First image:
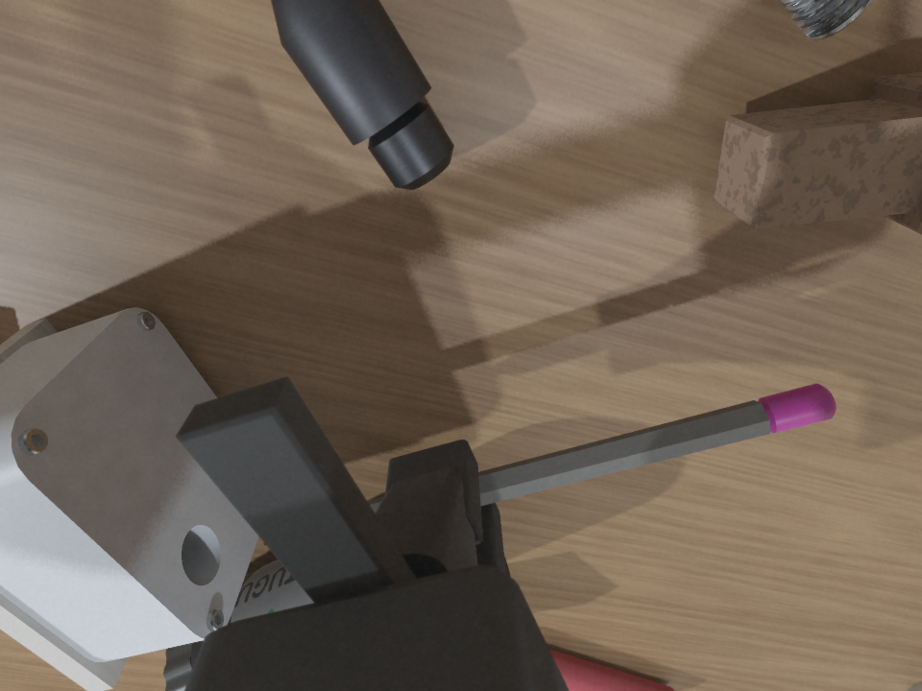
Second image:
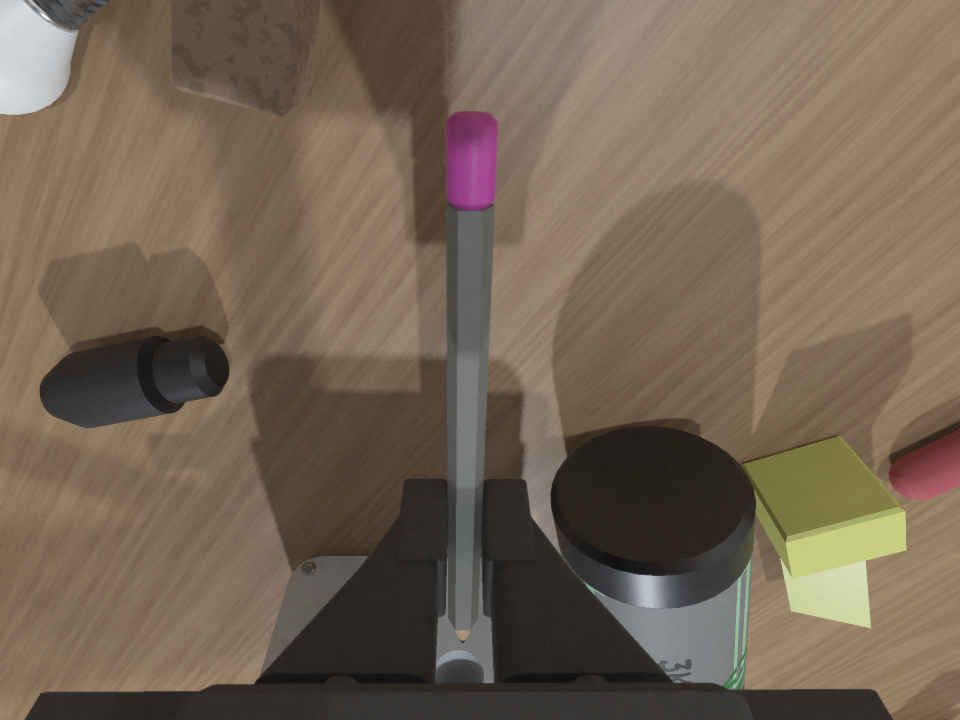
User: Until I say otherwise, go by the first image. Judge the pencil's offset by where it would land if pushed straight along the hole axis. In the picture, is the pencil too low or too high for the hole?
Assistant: It's too low in the picture.
